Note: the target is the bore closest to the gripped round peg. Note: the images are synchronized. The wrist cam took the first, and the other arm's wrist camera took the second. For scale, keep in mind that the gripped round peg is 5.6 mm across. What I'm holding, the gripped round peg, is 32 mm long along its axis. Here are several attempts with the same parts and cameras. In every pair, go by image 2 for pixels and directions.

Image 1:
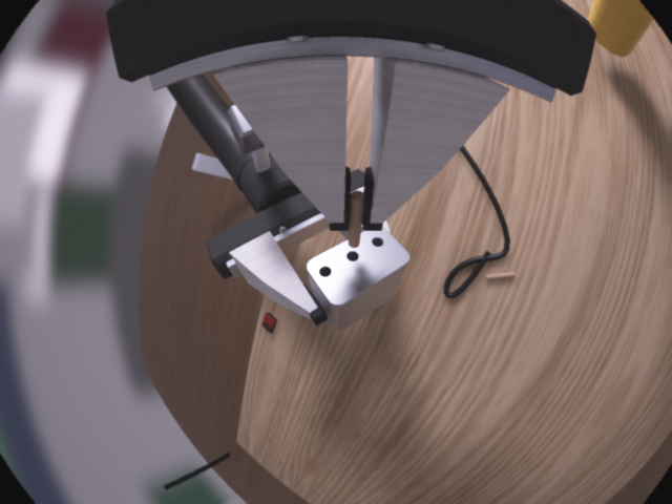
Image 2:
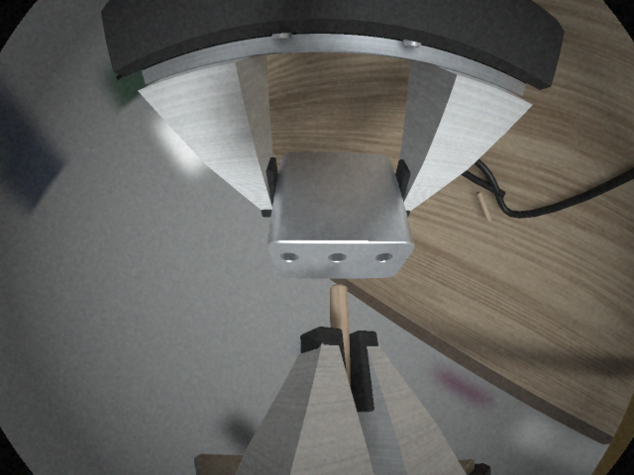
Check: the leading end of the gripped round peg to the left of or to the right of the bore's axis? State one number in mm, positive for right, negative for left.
0.0
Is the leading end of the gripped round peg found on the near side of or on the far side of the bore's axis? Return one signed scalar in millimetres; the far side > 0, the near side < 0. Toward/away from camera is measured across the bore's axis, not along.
0.0

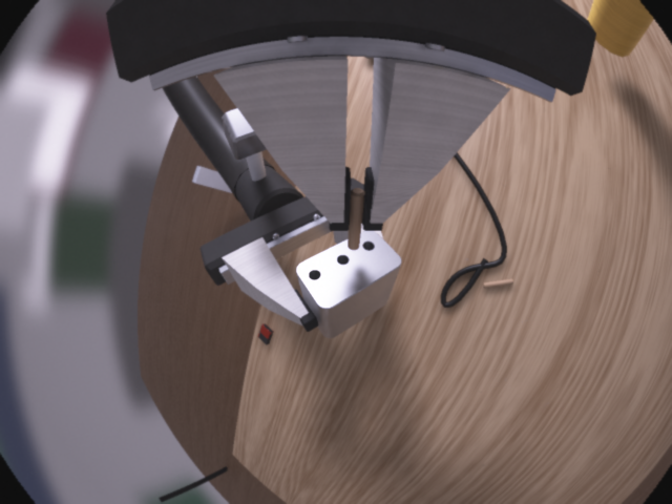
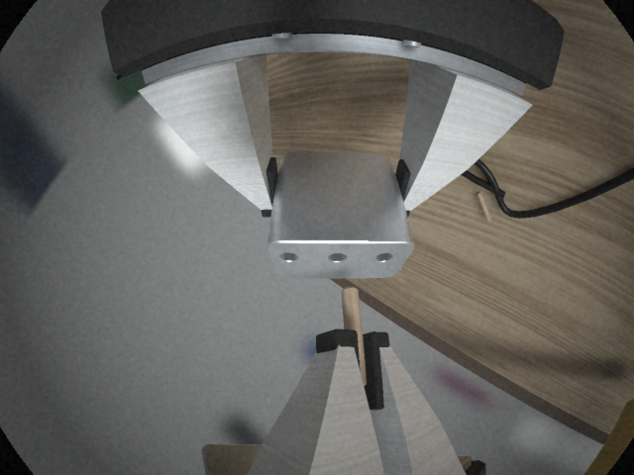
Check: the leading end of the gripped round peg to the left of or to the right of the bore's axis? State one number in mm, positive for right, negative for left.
3.6
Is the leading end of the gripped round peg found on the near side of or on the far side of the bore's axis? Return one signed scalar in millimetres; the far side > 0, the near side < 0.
3.2

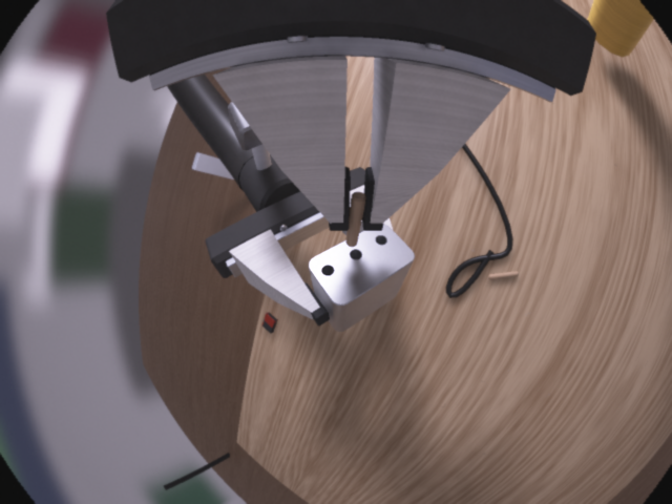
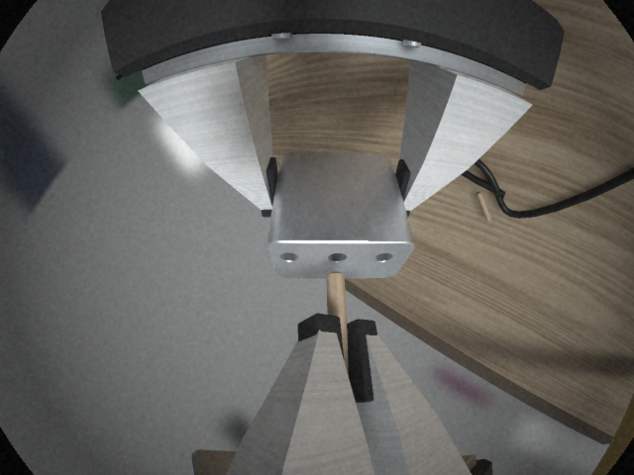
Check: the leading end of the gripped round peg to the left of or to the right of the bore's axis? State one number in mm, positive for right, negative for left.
-0.9
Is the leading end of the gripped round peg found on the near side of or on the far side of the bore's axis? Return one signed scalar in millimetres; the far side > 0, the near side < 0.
-2.8
